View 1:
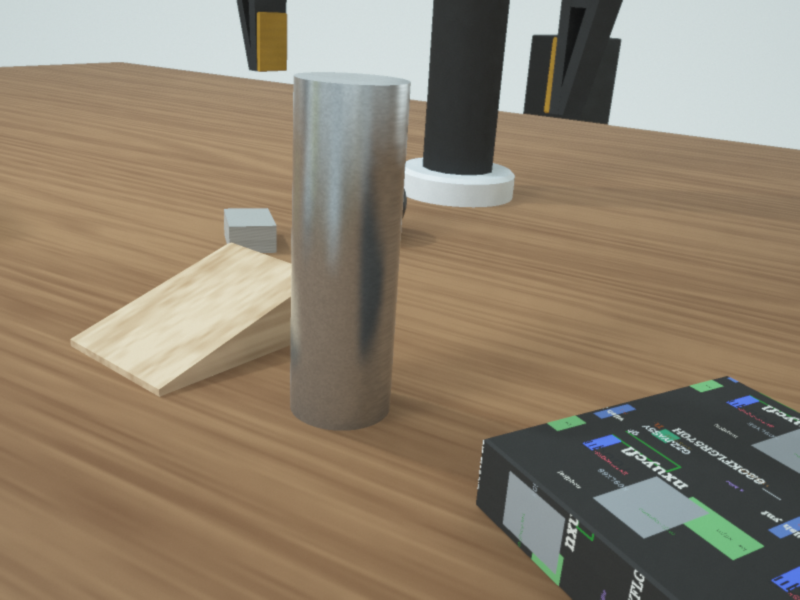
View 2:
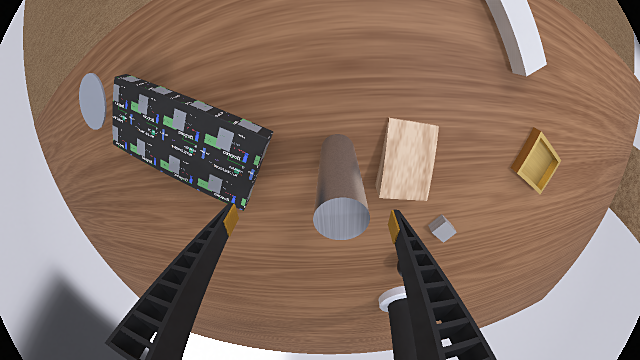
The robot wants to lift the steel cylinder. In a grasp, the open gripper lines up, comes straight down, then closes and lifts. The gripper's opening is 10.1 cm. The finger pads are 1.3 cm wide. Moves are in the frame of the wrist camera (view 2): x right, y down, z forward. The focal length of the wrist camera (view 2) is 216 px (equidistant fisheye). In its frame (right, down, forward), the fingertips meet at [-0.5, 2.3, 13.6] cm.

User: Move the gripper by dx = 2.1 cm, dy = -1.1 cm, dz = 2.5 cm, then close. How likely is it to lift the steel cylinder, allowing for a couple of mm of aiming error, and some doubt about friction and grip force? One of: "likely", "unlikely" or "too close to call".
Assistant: likely

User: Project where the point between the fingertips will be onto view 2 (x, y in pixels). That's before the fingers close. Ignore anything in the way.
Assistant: [340, 195]

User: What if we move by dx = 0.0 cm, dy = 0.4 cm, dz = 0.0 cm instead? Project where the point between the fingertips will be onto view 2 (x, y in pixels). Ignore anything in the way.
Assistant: [311, 221]

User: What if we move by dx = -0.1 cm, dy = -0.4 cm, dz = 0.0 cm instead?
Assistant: [310, 209]

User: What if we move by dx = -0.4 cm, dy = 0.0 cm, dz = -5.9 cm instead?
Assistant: [293, 242]

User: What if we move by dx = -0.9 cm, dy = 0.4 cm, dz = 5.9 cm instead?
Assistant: [303, 208]

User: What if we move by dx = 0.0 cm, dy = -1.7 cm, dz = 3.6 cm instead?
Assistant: [313, 186]

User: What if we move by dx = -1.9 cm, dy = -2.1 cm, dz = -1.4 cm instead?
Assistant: [276, 182]

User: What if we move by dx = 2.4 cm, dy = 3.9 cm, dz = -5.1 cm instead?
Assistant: [359, 314]

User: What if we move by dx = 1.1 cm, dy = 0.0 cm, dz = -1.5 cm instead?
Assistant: [329, 220]
